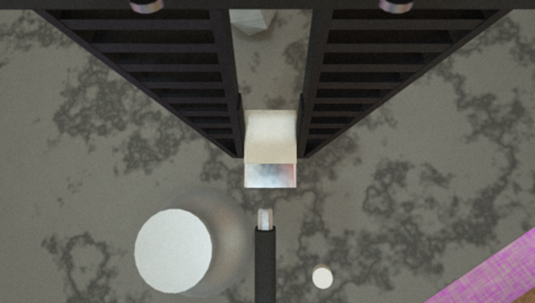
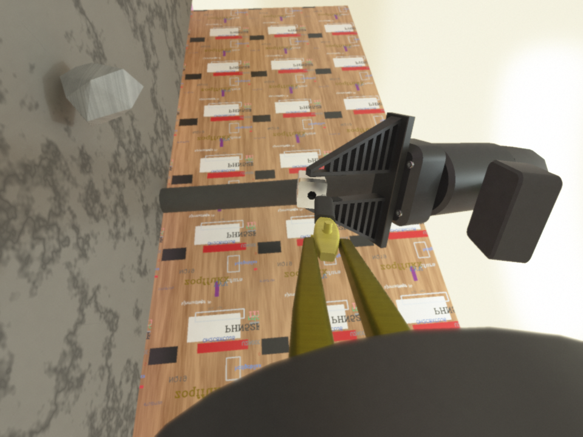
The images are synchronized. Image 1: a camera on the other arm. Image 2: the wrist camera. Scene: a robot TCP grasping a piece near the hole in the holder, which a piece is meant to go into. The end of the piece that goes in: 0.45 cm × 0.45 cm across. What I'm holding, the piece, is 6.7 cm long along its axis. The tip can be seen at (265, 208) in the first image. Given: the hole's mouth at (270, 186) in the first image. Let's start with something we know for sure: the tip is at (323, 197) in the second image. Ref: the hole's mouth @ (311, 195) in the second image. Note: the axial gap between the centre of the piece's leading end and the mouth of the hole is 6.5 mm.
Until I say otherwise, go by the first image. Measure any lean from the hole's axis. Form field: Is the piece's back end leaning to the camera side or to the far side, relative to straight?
The back end leans 3° to the far side.

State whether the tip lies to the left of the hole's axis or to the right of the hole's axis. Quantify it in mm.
left, 1.5 mm

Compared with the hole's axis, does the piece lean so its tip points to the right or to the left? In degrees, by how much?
0 degrees

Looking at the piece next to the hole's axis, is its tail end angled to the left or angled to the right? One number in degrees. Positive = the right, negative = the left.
0

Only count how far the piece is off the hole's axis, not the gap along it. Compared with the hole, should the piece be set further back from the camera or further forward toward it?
Further back
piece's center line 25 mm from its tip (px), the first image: (265, 288)
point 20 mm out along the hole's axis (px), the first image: (270, 248)
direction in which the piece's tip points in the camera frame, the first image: [0.00, -1.00, 0.02]
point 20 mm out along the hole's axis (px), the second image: (313, 208)
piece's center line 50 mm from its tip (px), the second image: (325, 237)
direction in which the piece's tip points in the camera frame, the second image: [0.07, -0.39, 0.92]
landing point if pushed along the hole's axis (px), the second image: (322, 193)
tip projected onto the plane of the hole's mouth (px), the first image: (265, 187)

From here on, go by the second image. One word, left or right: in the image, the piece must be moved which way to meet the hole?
left

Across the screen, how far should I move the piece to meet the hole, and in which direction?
6.1 mm to the left
